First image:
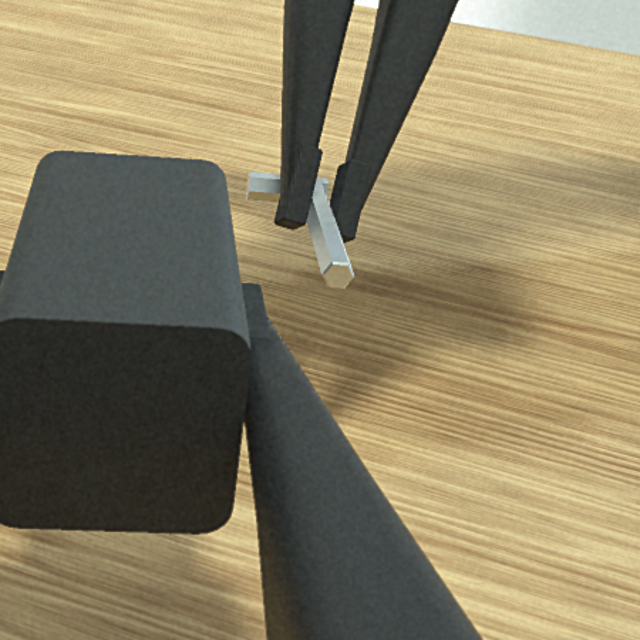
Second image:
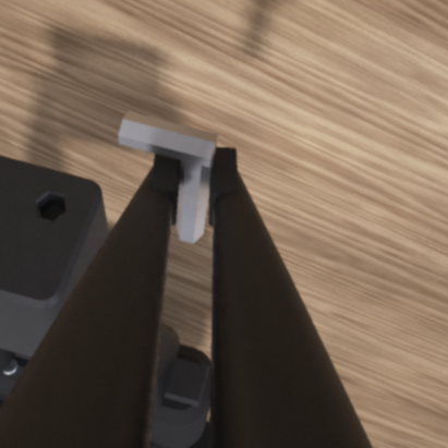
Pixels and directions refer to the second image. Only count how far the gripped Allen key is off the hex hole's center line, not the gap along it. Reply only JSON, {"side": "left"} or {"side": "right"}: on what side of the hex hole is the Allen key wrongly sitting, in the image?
{"side": "right"}

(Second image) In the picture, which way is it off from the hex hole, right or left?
right

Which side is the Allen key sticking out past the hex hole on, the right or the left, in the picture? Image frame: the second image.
right

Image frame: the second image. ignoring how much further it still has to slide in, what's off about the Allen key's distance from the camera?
it's too close
